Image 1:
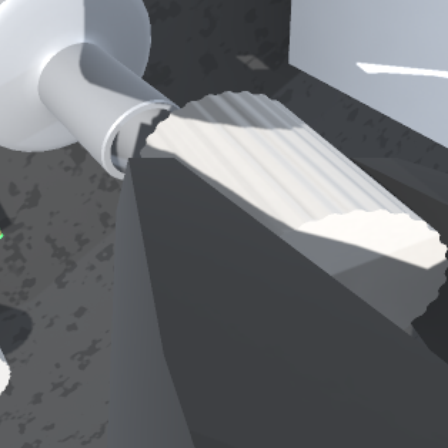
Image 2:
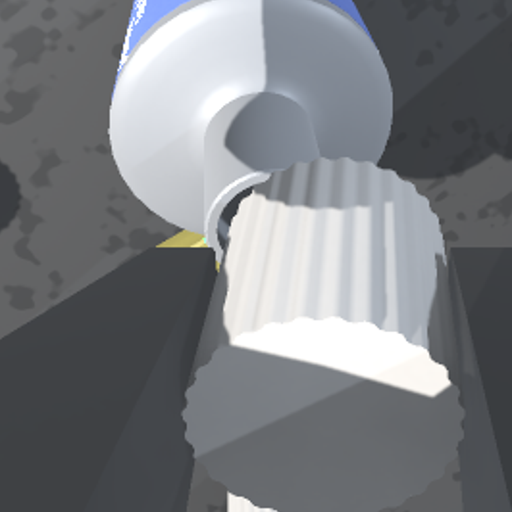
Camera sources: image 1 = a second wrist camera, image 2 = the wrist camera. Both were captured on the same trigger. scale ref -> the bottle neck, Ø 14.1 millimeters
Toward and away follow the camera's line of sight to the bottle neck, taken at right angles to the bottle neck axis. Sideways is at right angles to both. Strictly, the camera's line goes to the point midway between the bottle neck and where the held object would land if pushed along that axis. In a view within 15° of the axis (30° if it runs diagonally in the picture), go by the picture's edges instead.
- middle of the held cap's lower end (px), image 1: [217, 157]
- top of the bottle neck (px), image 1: [145, 142]
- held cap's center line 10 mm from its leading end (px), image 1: [271, 217]
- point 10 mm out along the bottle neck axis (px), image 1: [201, 192]
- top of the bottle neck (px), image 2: [271, 226]
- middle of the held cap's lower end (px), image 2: [336, 247]
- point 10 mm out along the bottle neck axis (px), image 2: [280, 294]
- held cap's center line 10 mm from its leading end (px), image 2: [330, 327]
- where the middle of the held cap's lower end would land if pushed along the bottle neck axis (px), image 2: [326, 208]
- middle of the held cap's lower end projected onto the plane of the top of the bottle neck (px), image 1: [182, 129]

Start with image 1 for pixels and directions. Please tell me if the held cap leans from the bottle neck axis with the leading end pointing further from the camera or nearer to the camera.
further

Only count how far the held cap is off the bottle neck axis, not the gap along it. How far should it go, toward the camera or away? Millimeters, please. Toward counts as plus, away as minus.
+3.7 mm

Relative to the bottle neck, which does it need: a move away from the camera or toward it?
toward

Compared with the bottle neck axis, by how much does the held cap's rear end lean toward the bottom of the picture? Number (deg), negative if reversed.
9

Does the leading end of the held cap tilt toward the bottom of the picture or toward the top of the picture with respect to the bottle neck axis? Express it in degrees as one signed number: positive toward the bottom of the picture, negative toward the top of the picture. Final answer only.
-9

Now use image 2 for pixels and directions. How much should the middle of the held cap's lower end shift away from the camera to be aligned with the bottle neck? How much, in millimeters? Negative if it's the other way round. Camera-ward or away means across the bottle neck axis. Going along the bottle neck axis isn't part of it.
0.5
